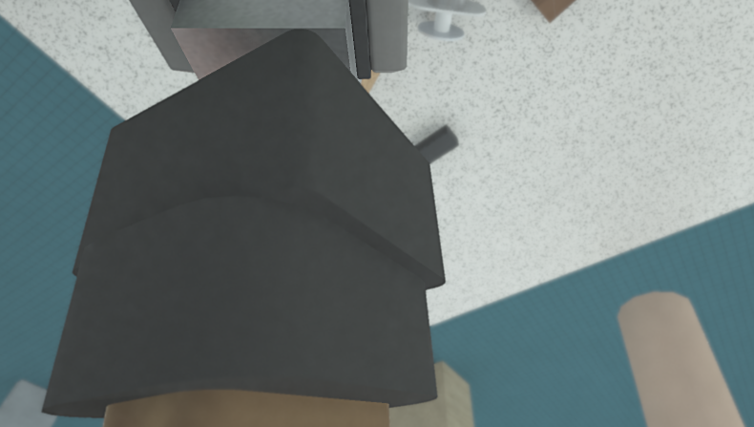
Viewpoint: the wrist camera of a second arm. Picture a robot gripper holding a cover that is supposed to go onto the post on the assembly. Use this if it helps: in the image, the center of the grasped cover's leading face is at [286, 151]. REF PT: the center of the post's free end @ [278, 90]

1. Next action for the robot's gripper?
Swing the cover's tail end 4 degrees left, pivoting on its leading end. Twist it 28 degrees clockwise, as seen from its tail end. Shift the cover 2.0 mm left and 0.7 mm to the far side. Then slide it straight on.
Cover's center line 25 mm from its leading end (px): [276, 377]
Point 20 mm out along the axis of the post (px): [254, 233]
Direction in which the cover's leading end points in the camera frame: [-0.08, -0.88, 0.46]
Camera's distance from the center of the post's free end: 6.1 cm
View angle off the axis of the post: 48 degrees
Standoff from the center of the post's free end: 9.4 mm
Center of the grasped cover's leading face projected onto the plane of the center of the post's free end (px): [294, 89]
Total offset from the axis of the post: 2.1 mm
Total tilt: 5 degrees
